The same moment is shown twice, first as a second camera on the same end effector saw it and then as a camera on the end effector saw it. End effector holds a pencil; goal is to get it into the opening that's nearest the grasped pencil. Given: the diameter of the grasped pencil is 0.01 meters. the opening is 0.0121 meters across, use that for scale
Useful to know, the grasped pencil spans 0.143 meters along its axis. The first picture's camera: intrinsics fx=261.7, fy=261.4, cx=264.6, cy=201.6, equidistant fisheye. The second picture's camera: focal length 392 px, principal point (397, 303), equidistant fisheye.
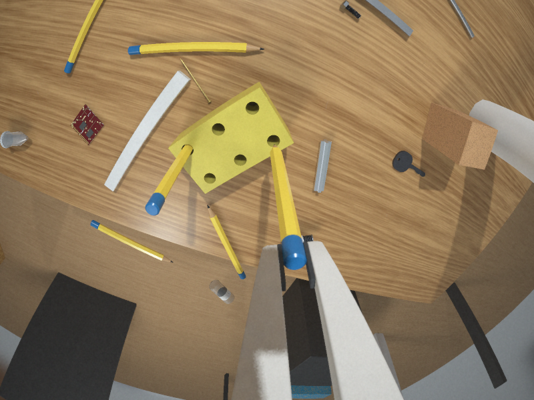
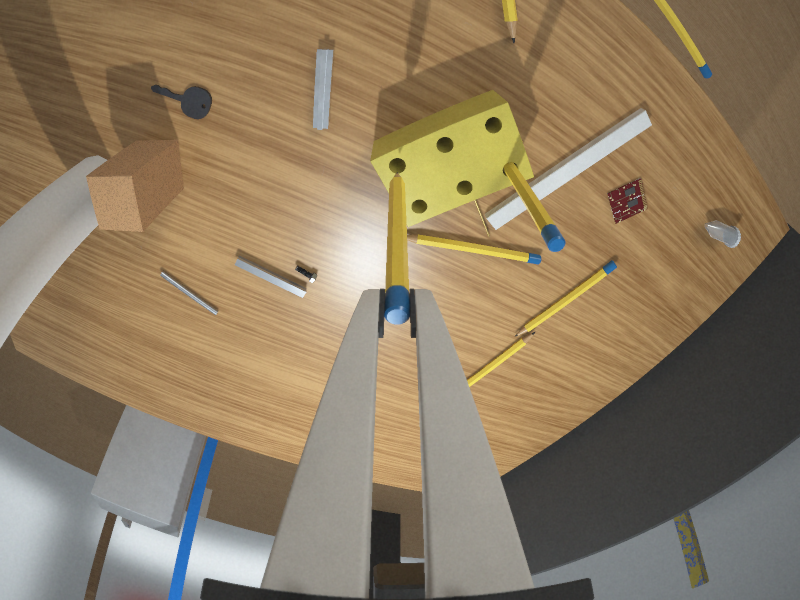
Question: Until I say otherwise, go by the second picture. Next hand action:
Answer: It's lined up and straight, so slide it straight in.
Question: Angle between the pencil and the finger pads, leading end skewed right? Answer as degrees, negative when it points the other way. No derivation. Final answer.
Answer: 0.0
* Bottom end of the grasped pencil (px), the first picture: (274, 144)
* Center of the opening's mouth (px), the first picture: (273, 141)
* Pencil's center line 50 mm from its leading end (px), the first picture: (278, 168)
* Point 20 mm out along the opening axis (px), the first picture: (274, 148)
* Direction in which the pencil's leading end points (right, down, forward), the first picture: [-0.03, -0.54, 0.84]
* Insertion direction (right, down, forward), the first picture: [-0.03, -0.54, 0.84]
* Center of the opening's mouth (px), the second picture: (397, 165)
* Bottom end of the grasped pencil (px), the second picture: (397, 172)
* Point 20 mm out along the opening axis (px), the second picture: (397, 176)
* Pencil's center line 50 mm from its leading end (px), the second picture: (397, 205)
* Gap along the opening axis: 12.0 mm
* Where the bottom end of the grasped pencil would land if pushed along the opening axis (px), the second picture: (397, 166)
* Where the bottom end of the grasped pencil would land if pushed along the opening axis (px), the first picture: (273, 140)
